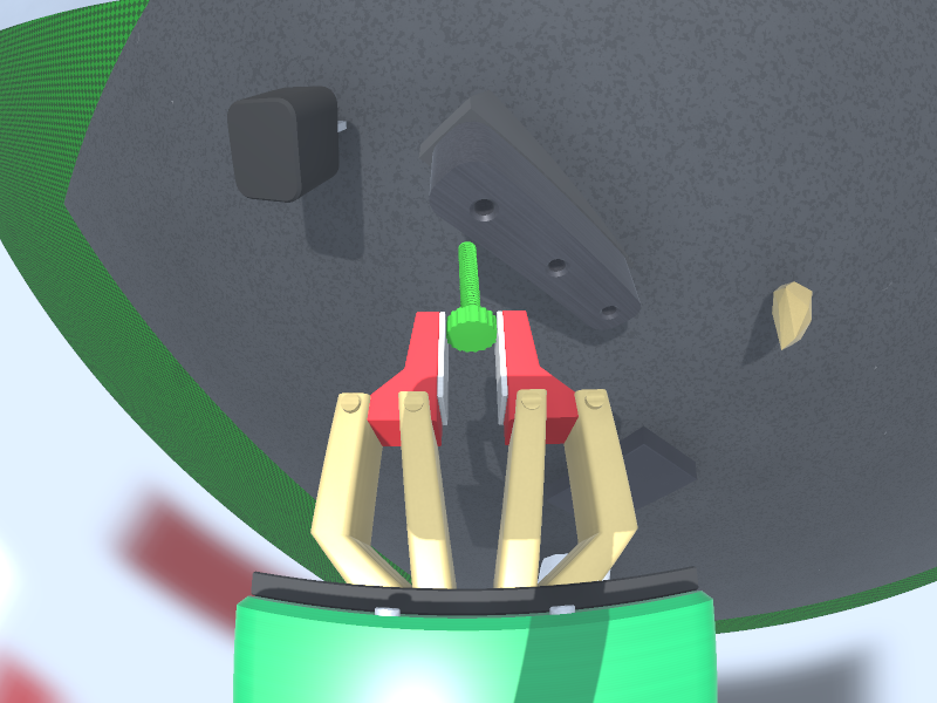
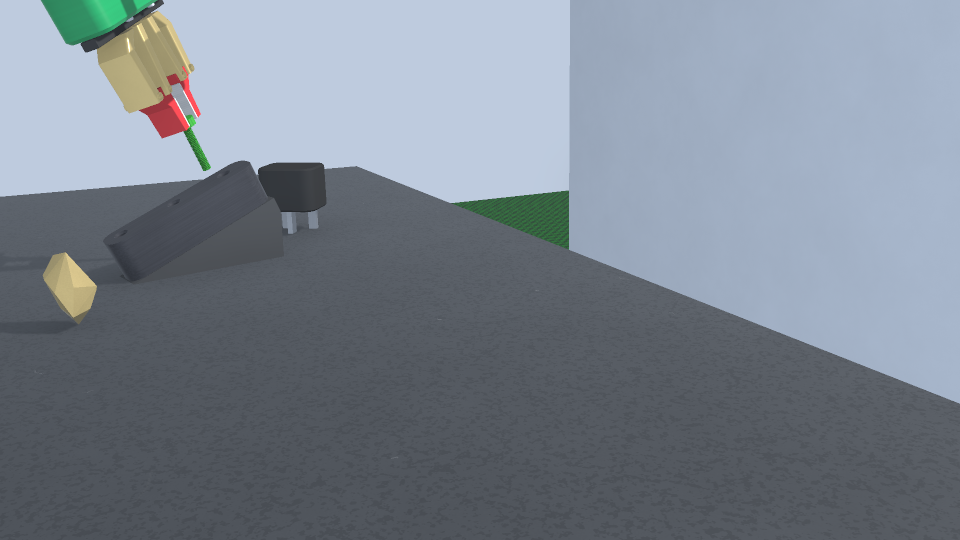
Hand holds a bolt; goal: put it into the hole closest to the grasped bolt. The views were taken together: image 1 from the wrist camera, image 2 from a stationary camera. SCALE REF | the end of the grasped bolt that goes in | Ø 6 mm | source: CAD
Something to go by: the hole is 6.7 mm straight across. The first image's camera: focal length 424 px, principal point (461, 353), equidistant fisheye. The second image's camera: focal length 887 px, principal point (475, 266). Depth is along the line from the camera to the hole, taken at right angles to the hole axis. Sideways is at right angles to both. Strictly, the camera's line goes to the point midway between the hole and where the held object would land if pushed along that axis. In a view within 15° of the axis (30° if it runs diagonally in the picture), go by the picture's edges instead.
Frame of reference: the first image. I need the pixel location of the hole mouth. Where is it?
(484, 210)
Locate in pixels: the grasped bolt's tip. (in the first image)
(467, 248)
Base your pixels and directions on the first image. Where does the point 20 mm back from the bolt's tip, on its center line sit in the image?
(469, 292)
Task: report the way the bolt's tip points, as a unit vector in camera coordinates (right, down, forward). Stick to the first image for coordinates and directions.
[-0.03, -0.82, 0.57]
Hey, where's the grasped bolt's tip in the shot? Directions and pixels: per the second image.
(207, 169)
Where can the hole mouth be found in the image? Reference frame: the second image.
(223, 173)
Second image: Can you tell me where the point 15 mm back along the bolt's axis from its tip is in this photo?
(197, 149)
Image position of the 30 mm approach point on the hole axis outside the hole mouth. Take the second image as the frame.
(202, 133)
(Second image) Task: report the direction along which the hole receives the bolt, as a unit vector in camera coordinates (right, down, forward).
[0.32, 0.82, 0.47]
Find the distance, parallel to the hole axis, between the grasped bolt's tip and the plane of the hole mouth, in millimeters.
4.7 mm
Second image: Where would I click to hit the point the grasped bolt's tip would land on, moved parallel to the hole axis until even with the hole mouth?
(210, 175)
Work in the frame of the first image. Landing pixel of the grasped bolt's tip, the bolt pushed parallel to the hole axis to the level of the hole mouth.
(466, 238)
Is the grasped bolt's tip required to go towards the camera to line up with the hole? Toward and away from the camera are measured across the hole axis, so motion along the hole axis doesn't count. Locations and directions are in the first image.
yes
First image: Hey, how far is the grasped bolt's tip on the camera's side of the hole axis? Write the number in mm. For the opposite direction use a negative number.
-12.0
